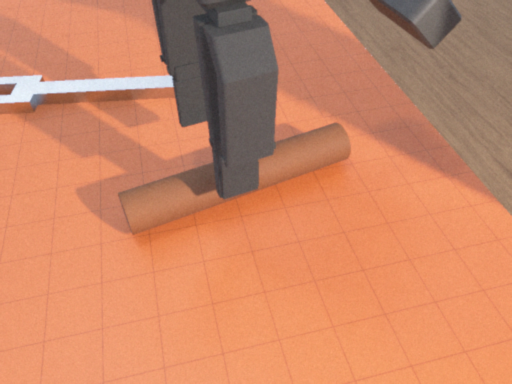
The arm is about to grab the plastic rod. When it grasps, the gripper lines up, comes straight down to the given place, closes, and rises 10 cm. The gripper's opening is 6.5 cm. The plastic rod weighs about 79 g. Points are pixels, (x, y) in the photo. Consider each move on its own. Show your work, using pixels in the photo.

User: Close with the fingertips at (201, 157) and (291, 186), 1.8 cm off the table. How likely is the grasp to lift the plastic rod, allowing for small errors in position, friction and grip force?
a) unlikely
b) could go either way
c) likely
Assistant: Way in: clear.
The fingers overlap it by 0.9 cm from their tips.
They meet a corner or a slope.
That's too steep for friction to hold.
Answer: a

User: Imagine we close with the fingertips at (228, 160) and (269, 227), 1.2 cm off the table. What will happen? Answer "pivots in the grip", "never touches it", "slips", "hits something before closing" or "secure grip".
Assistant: Way in: clear.
The fingers overlap it by 1.5 cm from their tips.
Width at the pads: 2.6 cm
Once gripped, the pads press on it head-on.
Weight: about 79 g
Center of mass: (240, 174), 0.2 cm horizontally from the middle of where it's gripped
The pads can hold that.
Answer: secure grip

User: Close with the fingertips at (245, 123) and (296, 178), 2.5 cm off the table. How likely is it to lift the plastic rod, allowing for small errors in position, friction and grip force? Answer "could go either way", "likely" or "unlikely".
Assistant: Way in: clear.
The fingers overlap it by 0.2 cm from their tips.
They meet a corner or a slope.
That's too steep for friction to hold.
Answer: unlikely

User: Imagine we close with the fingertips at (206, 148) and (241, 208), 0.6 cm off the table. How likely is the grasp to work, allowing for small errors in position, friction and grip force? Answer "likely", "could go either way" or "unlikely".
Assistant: Way in: clear.
The fingers overlap it by 2.1 cm from their tips.
Width at the pads: 2.7 cm
Once gripped, the pads press on it head-on.
Weight: about 79 g
Center of mass: (240, 174), 0.9 cm horizontally from the middle of where it's gripped
The pads can hold that.
Answer: likely

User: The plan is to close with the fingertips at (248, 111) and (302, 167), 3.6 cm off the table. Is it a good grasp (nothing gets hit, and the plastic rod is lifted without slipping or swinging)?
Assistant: Way in: clear.
Between the pads: nothing. They close 0.9 cm short of it.
Answer: No.

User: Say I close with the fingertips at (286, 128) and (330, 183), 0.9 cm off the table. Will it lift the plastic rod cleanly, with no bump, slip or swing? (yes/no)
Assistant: Way in: clear.
The fingers overlap it by 1.8 cm from their tips.
Width at the pads: 2.7 cm
Once gripped, the pads press on it head-on.
Weight: about 79 g
Center of mass: (240, 174), 5.2 cm horizontally from the middle of where it's gripped
The pads can hold that.
Answer: yes
